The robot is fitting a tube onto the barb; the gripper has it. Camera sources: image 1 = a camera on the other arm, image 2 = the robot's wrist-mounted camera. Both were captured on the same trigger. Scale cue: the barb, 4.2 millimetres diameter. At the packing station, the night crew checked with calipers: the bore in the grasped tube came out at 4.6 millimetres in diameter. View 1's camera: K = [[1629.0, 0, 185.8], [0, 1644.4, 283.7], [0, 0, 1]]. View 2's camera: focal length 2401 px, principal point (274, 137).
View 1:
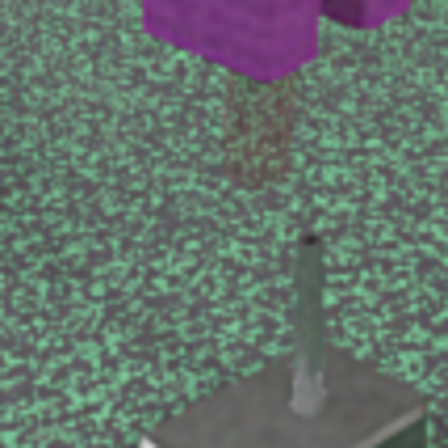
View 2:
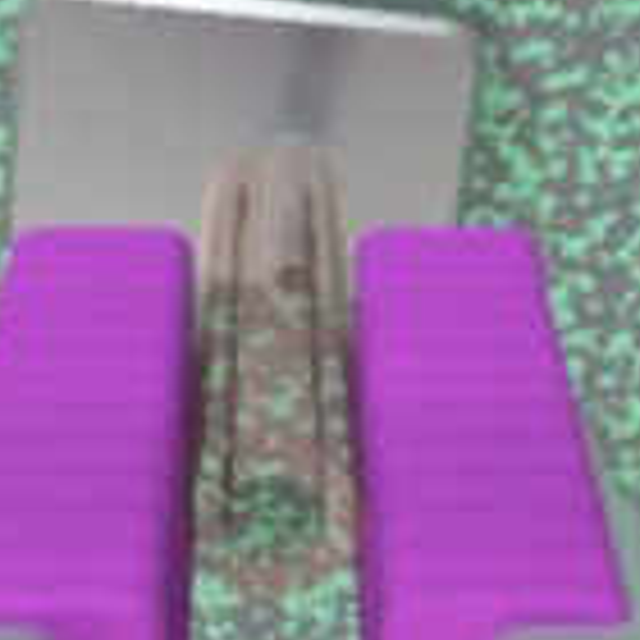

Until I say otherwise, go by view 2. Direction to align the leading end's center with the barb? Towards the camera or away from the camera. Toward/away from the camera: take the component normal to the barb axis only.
Away
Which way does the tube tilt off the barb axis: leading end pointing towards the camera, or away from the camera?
Towards
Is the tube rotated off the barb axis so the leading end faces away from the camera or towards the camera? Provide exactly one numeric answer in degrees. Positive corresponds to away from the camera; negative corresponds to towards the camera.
-4
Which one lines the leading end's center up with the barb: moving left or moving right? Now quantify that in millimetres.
1.1 mm right
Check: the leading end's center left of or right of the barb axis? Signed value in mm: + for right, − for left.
-1.1
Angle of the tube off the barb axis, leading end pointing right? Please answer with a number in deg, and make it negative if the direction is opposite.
0
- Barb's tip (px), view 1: (310, 240)
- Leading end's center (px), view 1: (256, 173)
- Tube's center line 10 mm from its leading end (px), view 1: (260, 98)
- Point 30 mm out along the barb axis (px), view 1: (312, 4)
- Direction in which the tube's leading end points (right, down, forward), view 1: [-0.02, 0.83, 0.56]
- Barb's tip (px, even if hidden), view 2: (293, 279)
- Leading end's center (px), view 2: (274, 205)
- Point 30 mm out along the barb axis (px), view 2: (297, 489)
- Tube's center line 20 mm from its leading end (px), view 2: (274, 355)
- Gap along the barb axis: 7.1 mm
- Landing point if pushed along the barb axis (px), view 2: (274, 168)
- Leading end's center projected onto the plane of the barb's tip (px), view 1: (256, 224)
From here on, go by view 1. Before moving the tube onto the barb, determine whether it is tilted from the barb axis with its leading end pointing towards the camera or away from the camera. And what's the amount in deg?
2° away
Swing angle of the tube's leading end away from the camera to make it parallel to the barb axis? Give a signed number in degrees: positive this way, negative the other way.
-2
